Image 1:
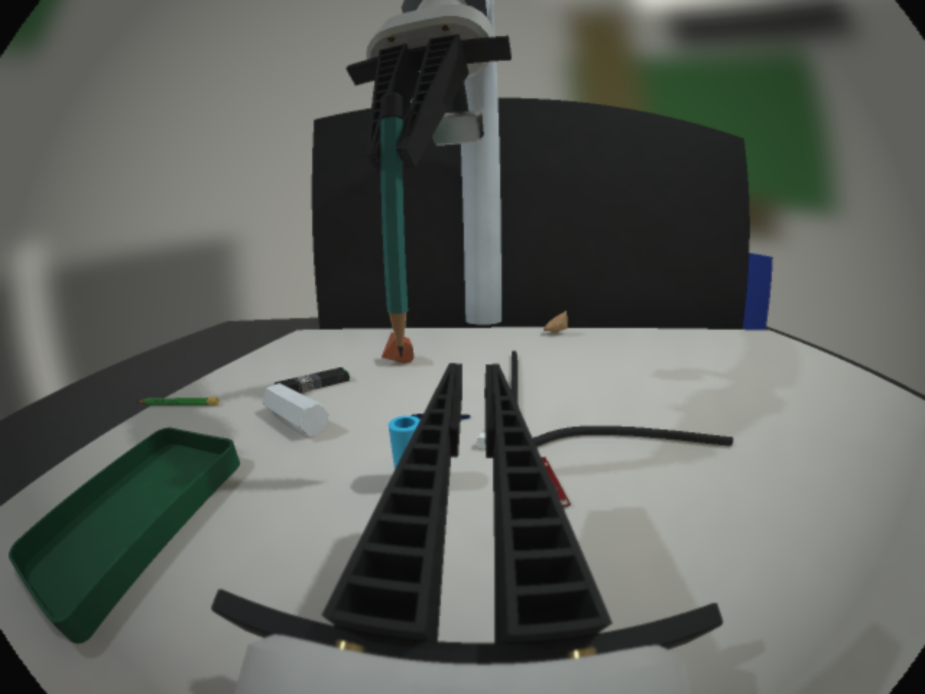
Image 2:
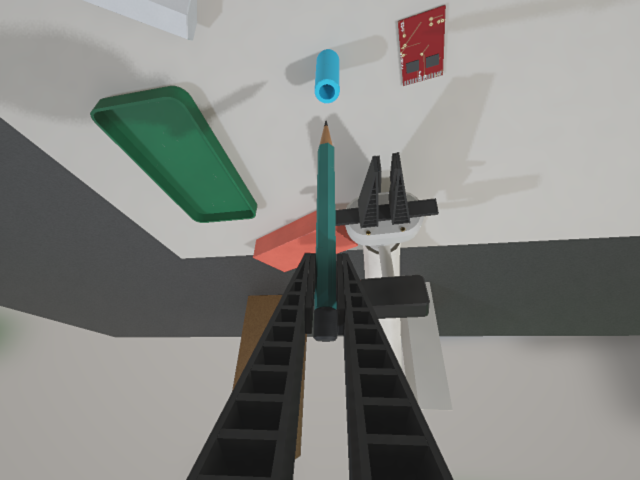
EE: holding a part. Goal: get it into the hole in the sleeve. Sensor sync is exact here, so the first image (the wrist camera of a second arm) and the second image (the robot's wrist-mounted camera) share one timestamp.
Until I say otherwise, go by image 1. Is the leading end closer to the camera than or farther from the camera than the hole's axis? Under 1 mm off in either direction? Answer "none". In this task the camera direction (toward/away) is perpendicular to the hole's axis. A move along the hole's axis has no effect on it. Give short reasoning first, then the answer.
Image 1: leading end at (401, 356), hole at (404, 422)
Image 2: leading end at (326, 121), hole at (327, 92)
Let g be the gap along the axis, d the offset away from image 1's camera, and s the offset to the right in image 1
s ≈ 1.4 mm
In image 1 it looks 32.6 mm out along the axis: 0.88 g + 0.47 d = 32.6
In image 2 it looks 15.7 mm out along the axis: 0.52 g - 0.77 d - 0.36 s = 15.7
Solving: g = 35.5 mm, d = 2.9 mm
=> farther

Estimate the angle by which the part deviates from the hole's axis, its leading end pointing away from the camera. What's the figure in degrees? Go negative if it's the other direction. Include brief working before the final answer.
If it were straight, the part would be seen about 73° from end-on
It's seen about 69° from end-on
Its rear end leans 73 - 69 = 4° closer to the camera, so its leading end points farther from the camera
=> 4

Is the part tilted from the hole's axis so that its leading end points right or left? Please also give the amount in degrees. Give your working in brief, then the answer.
Leading end at (401, 356)
50 mm back along its center line: (394, 254)
If it were straight, that would be at (395, 254)
The difference has a component of 1.2 px left
At about 2.15 px/mm, that's 1.2 / 2.15 = 0.6 mm
Its rear end leans asin(0.6 / 50) = 1° that way, so its leading end points right
=> 1 degree right

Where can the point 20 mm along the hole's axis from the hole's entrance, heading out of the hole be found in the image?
(401, 387)

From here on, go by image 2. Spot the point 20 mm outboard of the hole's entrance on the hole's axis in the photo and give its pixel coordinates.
(326, 110)

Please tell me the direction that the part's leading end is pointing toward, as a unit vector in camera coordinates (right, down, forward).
[0.01, -0.89, 0.46]

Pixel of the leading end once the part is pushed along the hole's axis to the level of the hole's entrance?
(327, 87)

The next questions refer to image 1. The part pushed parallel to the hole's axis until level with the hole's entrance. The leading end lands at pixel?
(406, 419)

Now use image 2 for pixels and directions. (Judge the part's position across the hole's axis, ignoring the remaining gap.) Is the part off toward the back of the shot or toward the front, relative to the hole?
Toward the front

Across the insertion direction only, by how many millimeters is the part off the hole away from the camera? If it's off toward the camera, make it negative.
-3.3 mm
